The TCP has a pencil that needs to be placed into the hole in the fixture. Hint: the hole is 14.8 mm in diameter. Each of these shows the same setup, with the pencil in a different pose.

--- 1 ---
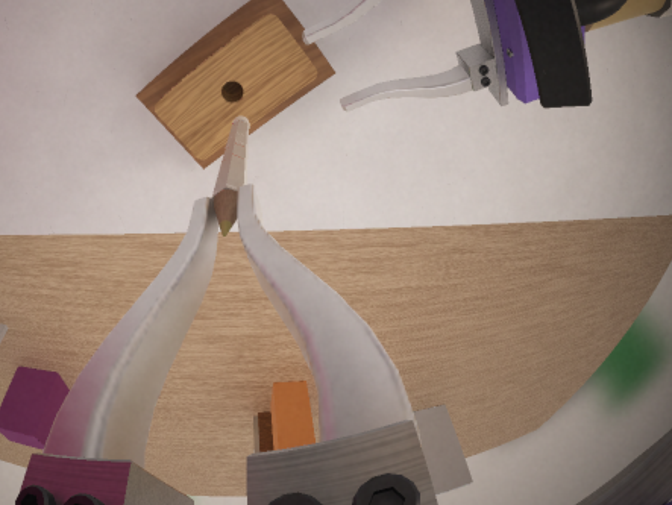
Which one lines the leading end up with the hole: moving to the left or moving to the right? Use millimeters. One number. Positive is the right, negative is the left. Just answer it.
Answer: -6
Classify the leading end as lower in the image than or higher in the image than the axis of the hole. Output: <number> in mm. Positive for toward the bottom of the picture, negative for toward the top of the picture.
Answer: 17

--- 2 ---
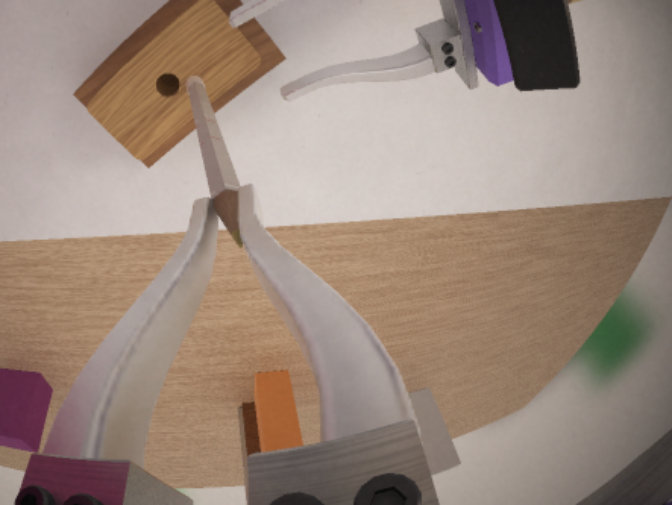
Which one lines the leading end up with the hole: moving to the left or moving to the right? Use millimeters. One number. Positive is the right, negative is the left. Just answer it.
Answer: -17
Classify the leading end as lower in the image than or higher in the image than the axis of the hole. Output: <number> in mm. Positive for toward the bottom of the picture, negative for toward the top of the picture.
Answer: 0

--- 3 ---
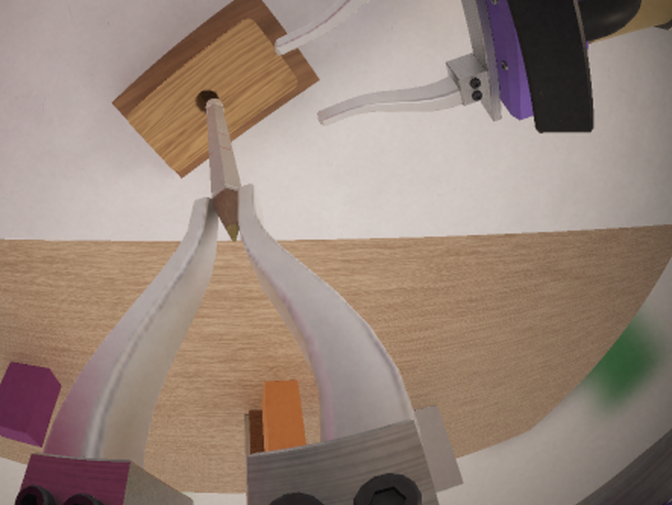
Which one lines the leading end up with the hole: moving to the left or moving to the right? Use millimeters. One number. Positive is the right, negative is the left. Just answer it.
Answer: -5
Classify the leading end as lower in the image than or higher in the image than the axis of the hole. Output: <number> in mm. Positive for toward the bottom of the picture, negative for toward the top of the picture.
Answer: 2

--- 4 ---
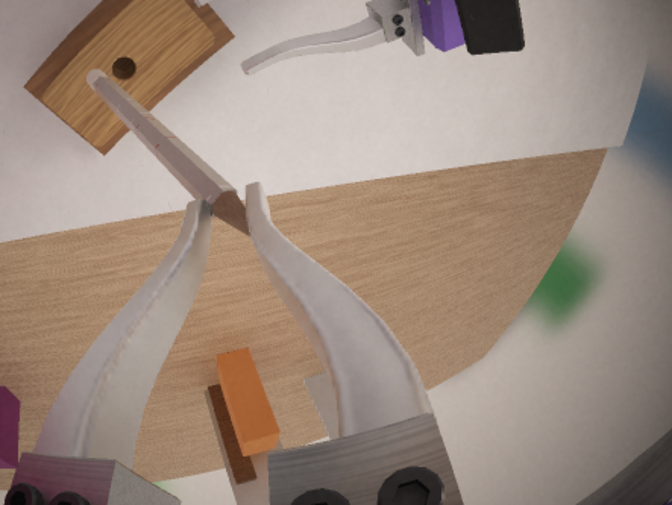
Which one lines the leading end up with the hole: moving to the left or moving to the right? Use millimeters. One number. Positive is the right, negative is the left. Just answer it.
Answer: 16

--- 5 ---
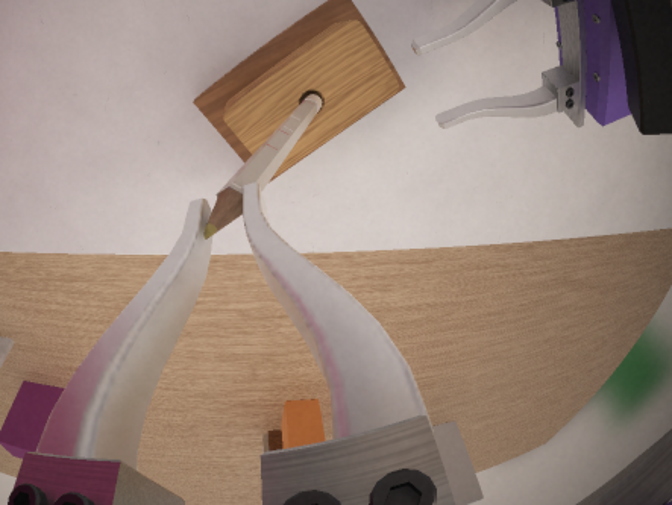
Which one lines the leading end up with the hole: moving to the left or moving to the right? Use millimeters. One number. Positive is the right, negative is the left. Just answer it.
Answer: -1
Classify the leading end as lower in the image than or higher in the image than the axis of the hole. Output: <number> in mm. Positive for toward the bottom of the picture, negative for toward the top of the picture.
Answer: 0

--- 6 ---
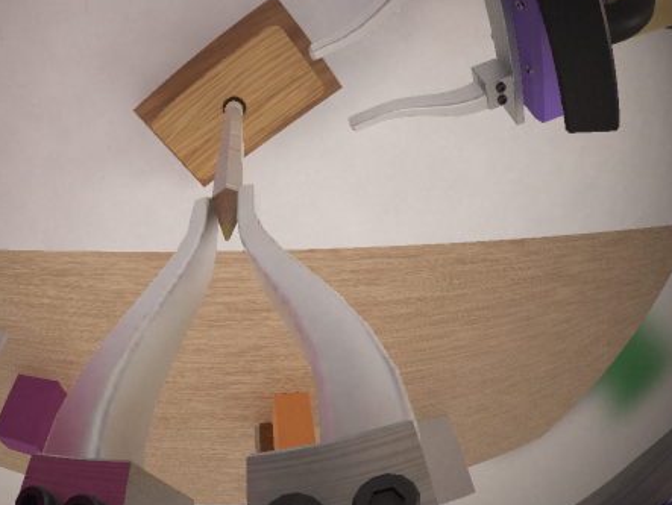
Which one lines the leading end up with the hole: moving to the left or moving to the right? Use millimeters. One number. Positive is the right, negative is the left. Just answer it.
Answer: 0
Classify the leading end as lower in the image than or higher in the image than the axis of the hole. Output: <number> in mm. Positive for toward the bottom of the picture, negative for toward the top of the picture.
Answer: 0

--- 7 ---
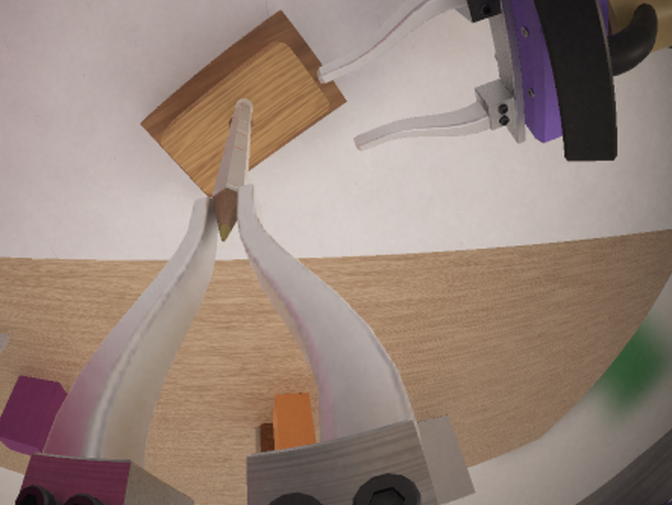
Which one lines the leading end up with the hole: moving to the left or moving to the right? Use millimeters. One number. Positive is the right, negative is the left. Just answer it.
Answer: -2
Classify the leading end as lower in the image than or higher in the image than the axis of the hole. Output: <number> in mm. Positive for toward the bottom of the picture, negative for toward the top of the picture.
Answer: -13

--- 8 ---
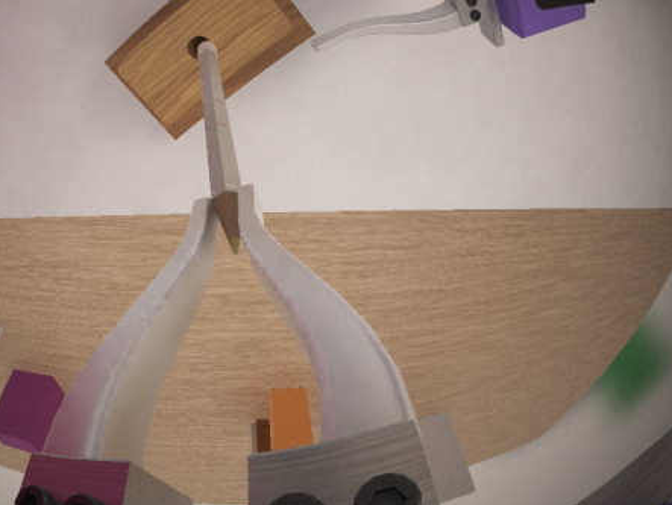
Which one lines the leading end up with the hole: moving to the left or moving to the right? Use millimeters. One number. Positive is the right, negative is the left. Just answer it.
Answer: -6
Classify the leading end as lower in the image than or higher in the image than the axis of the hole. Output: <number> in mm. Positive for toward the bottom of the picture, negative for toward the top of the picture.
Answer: 1
